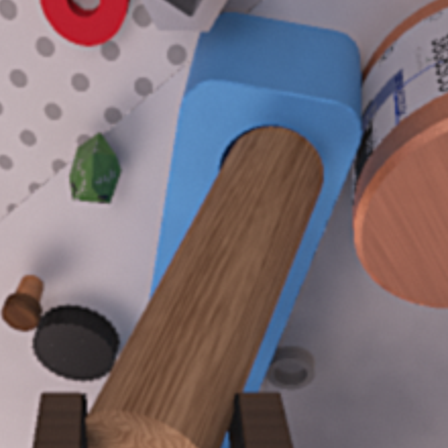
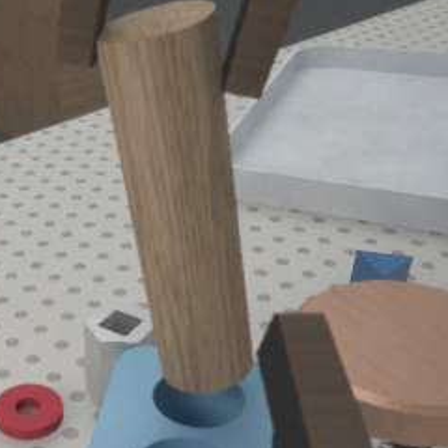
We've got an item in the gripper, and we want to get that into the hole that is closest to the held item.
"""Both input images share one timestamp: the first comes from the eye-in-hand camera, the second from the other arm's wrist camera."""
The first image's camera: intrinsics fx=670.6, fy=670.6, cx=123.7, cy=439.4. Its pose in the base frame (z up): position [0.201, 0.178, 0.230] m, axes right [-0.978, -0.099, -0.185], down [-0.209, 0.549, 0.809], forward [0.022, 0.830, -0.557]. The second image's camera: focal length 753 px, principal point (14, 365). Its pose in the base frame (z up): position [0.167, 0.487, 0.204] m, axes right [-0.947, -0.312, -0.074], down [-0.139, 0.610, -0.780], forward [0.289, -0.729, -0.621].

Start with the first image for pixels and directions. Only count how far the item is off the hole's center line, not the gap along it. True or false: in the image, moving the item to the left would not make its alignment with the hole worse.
True

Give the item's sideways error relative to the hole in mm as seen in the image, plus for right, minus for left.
+2.1 mm

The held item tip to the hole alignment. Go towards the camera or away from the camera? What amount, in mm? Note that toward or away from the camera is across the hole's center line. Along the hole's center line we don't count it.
5.2 mm away

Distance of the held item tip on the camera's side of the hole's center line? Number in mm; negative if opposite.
+5.2
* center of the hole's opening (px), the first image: (266, 170)
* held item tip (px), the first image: (273, 174)
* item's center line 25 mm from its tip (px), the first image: (249, 226)
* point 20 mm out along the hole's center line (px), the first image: (262, 211)
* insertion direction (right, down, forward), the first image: [0.19, -0.81, 0.56]
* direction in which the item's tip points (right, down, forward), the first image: [0.38, -0.76, 0.52]
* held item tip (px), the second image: (206, 363)
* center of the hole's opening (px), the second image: (198, 397)
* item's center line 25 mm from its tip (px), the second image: (196, 298)
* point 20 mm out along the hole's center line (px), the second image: (203, 347)
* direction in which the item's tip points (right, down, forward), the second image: [0.27, 0.78, 0.57]
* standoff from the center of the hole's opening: 9.7 mm
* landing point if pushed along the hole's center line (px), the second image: (204, 387)
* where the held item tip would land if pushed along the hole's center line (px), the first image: (275, 155)

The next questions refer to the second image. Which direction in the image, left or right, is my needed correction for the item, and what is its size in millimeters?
Left, 1.5 mm

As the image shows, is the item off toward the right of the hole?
Yes
